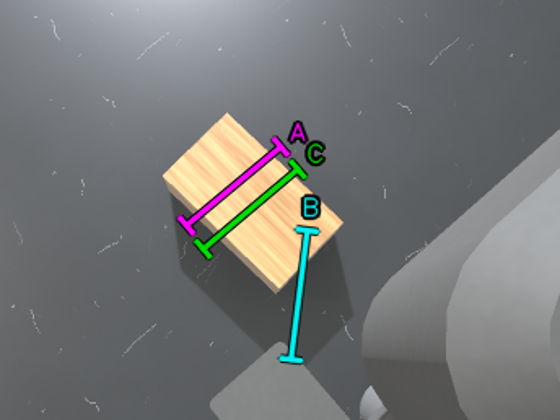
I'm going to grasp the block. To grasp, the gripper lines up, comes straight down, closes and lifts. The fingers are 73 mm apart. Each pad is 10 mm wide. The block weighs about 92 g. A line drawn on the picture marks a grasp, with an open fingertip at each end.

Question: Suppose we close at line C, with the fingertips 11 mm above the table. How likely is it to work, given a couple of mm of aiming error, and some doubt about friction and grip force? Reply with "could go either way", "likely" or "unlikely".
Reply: likely
